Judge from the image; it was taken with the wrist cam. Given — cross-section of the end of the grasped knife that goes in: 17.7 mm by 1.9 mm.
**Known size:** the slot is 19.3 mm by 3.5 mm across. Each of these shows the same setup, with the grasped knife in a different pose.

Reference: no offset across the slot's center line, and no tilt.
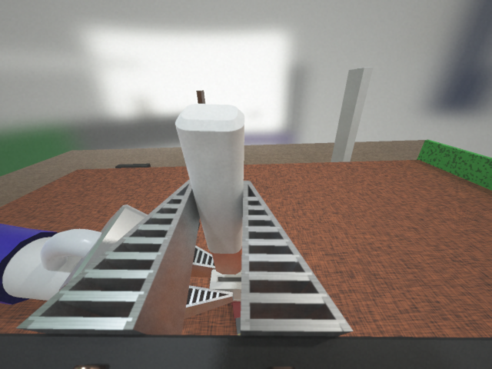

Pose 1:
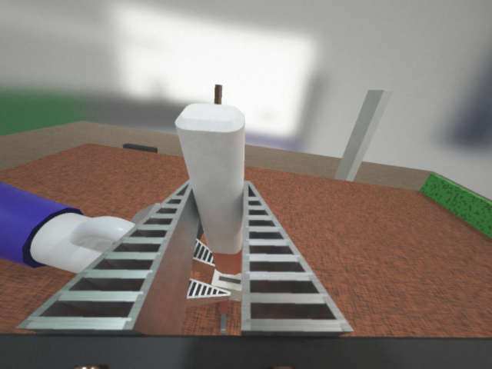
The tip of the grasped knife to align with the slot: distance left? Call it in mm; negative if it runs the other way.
-1.8
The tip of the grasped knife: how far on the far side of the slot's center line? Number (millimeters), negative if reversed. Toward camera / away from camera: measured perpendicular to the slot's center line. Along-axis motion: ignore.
-5.1
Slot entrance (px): [229, 279]
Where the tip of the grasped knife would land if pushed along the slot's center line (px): [226, 285]
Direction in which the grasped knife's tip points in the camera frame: [-0.02, 0.70, 0.71]

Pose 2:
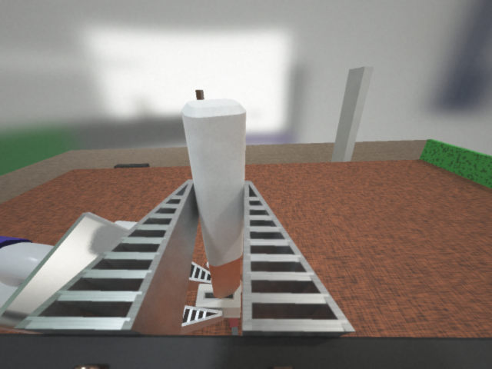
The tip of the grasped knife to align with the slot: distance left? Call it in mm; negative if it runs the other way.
5.8
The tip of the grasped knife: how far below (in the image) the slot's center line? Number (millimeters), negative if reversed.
0.3
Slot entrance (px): [218, 295]
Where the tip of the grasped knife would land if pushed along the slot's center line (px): [227, 295]
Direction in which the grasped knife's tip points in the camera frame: [-0.03, 0.81, 0.58]

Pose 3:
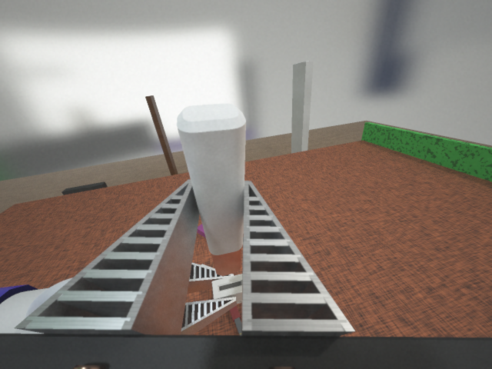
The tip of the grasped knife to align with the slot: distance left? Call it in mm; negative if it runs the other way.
0.0
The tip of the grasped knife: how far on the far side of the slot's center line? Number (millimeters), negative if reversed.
0.4
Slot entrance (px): [230, 285]
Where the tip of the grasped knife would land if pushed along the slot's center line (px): [230, 284]
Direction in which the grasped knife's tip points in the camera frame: [-0.02, 0.70, 0.71]

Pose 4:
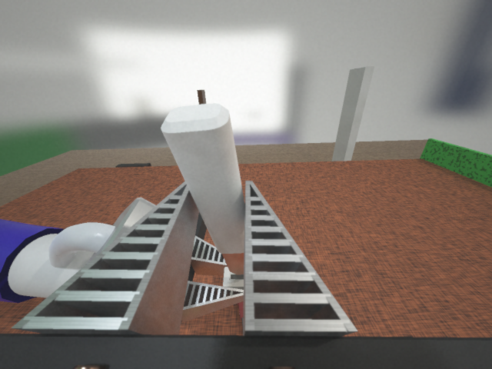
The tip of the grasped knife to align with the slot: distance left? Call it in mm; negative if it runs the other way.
0.0
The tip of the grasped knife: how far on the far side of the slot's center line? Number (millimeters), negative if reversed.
0.3
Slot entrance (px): [243, 276]
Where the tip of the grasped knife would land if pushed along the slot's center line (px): [243, 276]
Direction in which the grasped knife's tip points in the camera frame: [0.10, 0.70, 0.71]
